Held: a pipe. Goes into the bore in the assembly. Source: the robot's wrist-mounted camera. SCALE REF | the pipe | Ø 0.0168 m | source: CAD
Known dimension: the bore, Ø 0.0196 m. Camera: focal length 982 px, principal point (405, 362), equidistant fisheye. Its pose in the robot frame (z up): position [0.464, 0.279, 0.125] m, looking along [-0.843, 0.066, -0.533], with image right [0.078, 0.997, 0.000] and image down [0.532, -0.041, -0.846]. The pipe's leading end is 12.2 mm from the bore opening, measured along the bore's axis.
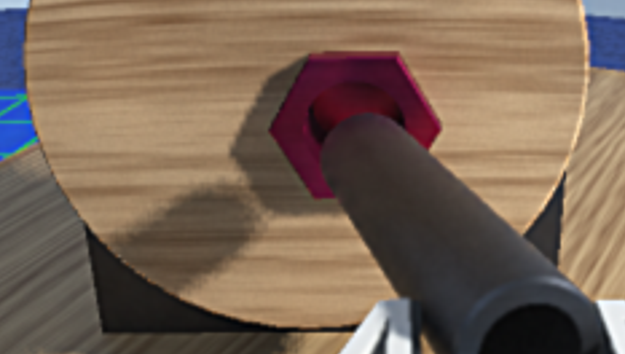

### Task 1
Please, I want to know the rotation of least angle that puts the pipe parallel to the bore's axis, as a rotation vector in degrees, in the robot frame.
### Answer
[0, 6, -14]
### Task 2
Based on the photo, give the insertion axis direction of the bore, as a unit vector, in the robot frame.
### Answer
[-1.00, 0.08, 0.00]
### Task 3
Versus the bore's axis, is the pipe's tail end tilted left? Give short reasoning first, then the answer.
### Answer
Tip at (366, 158)
50 mm back along its center line: (441, 247)
If it were straight, that would be at (353, 288)
The difference has a component of 82.0 px right
At about 7.47 px/mm, that's 82.0 / 7.47 = 11.0 mm
Its tail end leans asin(11.0 / 50) = 13° that way, so its tip points left
Answer: no
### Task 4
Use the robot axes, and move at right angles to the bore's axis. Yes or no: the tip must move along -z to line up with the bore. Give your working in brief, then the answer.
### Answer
Move right ≈ -2.8 mm, along [0.08, 0.99, -0.13]
Move farther from the camera ≈ -0.9 mm, along [-0.01, -0.13, -0.99]
z: -2.8 × -0.13 + -0.9 × -0.99 = 1.3 mm
Answer: no
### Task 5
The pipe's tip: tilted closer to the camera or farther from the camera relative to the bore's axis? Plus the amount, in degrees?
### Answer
farther, 8°
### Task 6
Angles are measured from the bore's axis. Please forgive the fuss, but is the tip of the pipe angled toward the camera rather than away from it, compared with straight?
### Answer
No
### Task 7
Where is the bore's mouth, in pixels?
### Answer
(354, 130)
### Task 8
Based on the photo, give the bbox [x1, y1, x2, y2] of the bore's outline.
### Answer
[303, 81, 405, 177]
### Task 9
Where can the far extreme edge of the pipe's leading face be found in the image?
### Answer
(361, 202)
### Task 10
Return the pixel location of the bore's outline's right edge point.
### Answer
(405, 136)
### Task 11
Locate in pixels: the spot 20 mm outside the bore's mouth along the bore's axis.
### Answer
(349, 167)
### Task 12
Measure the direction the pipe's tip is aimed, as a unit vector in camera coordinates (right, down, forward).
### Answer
[-0.24, -0.43, 0.87]
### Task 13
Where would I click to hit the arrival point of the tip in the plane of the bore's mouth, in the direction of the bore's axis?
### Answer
(368, 136)
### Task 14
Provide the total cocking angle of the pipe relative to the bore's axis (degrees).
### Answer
15°
